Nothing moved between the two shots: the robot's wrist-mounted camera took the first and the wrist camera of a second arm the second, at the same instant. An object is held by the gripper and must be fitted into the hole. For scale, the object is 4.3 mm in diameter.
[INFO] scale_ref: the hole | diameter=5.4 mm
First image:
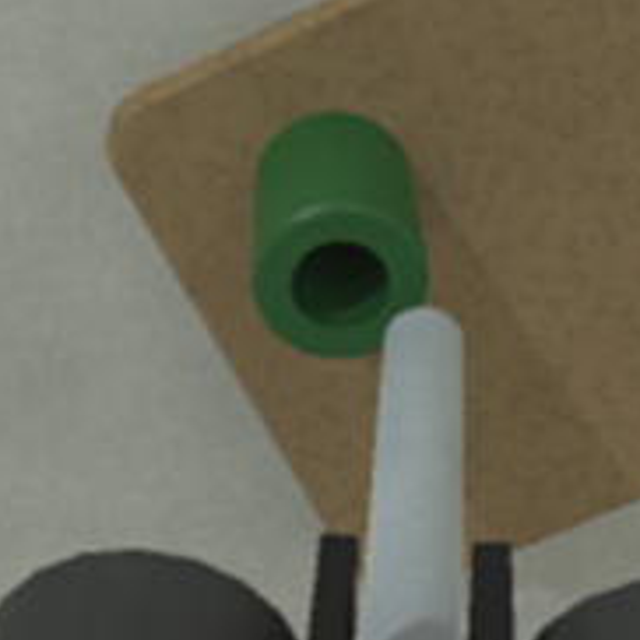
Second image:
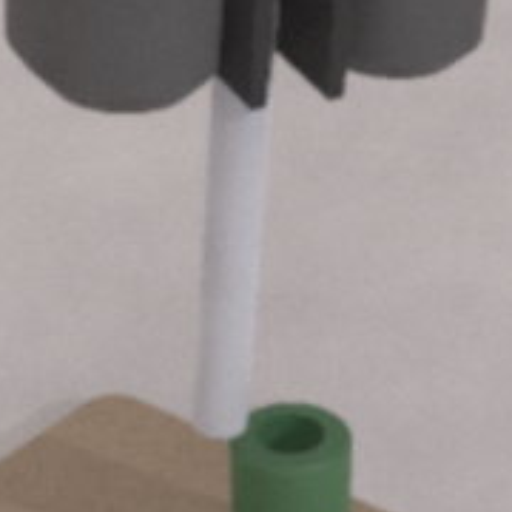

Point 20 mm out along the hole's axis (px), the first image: (355, 494)
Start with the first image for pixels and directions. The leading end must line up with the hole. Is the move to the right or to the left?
Left
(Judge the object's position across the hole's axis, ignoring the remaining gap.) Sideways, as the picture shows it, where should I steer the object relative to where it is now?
Further left
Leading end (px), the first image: (423, 342)
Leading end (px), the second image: (218, 423)
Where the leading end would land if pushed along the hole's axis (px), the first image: (423, 340)
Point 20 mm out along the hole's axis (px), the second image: (288, 204)
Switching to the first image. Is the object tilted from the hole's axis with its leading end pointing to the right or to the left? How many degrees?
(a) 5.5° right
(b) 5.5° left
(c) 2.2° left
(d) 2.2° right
a
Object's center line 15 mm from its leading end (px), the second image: (230, 250)
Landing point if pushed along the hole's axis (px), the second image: (219, 426)
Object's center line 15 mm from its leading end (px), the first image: (417, 498)
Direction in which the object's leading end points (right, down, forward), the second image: [-0.06, 0.80, 0.60]
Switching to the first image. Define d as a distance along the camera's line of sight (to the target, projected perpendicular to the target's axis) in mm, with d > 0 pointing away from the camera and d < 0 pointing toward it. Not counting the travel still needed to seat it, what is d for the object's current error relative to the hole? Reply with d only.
3.9
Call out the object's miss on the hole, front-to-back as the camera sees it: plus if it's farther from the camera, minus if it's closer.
+3.9 mm
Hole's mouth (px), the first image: (340, 285)
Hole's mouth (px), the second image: (290, 433)
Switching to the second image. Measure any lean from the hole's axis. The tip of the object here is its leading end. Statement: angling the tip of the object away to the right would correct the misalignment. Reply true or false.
true
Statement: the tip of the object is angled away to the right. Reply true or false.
false
